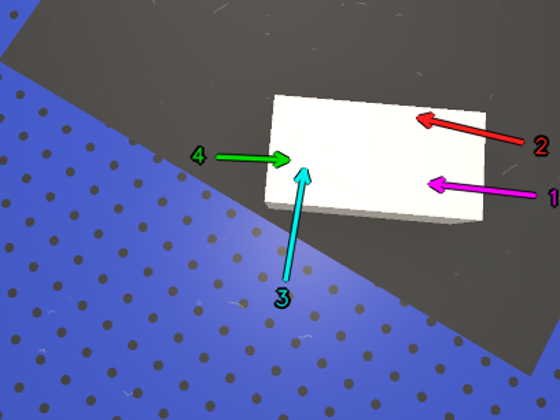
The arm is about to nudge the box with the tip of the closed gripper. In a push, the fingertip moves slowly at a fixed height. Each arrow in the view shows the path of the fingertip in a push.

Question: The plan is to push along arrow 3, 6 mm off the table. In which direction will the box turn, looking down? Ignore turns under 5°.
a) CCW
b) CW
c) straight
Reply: b
